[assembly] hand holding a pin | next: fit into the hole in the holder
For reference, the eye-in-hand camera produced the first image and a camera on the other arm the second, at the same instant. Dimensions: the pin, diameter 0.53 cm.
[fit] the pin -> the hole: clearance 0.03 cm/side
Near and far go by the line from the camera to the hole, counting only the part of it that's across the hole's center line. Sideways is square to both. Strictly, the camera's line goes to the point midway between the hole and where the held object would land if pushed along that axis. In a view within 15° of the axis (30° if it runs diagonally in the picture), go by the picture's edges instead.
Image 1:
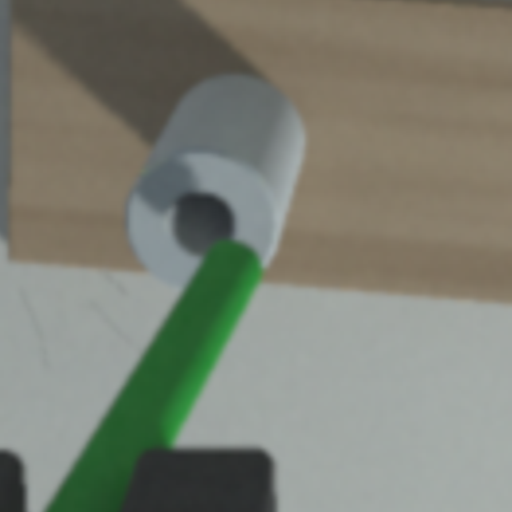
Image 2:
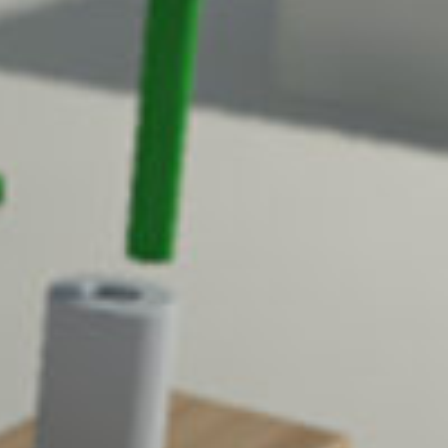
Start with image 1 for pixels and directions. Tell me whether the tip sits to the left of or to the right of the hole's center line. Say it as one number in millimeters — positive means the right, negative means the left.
4.0

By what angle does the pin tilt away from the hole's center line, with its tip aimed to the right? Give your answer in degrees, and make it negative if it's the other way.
6

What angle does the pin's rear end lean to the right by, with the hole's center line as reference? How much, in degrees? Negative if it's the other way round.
-6

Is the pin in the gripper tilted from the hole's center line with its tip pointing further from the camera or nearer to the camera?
nearer

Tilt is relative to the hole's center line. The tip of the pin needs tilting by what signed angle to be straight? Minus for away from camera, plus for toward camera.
-5°
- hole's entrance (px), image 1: (201, 223)
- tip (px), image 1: (233, 267)
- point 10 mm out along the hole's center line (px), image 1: (180, 272)
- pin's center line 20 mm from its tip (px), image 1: (161, 391)
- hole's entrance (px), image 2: (112, 292)
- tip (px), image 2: (149, 255)
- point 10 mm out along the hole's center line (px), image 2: (121, 199)
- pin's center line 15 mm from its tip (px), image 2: (162, 118)
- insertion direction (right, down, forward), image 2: [-0.10, 0.90, 0.42]
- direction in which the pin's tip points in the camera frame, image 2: [-0.08, 0.84, 0.54]
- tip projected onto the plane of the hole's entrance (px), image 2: (145, 289)
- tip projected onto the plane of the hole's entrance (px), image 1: (239, 249)

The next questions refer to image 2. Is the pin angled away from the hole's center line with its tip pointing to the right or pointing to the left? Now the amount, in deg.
0°
